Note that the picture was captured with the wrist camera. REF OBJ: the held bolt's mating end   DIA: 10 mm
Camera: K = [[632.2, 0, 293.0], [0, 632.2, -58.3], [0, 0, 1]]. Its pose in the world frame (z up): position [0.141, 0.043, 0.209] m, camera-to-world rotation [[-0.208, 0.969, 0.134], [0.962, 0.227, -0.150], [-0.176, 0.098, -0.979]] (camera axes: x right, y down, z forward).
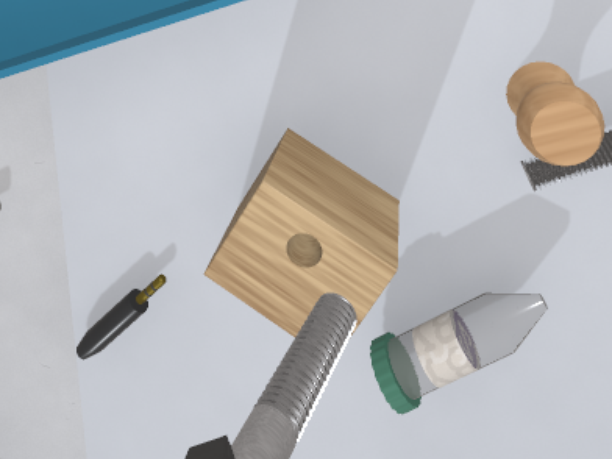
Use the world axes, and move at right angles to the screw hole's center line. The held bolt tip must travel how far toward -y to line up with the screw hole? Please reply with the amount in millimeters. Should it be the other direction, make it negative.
+11.3
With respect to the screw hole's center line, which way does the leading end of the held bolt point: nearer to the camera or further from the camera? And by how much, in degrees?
nearer, 9 degrees
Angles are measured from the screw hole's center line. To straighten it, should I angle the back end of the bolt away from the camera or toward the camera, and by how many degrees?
Toward the camera, 9 degrees
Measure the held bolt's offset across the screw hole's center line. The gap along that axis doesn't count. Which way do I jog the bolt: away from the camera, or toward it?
away
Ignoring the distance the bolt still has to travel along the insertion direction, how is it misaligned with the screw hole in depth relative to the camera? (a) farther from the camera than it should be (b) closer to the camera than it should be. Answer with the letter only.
b
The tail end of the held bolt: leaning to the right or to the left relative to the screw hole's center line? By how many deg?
left, 15 degrees
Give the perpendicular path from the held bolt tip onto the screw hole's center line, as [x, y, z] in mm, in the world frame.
[10.2, -11.3, 0.0]
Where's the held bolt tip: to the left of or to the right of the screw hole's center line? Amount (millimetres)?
right, 11.4 mm
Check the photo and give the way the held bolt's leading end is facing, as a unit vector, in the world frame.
[-0.15, 0.25, -0.96]
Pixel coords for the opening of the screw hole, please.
x=304, y=250
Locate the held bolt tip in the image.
x=337, y=311
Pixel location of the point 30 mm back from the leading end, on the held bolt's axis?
x=276, y=423
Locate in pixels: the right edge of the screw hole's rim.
x=321, y=255
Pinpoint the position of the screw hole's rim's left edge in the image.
x=286, y=245
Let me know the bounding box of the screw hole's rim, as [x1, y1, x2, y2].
[286, 233, 322, 267]
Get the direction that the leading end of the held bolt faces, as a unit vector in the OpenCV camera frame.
[0.44, -0.18, 0.88]
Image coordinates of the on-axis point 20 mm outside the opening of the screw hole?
x=291, y=295
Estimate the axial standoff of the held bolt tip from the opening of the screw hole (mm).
34.1 mm
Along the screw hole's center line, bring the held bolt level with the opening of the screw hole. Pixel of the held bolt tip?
x=350, y=229
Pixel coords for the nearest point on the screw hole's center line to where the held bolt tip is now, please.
x=280, y=334
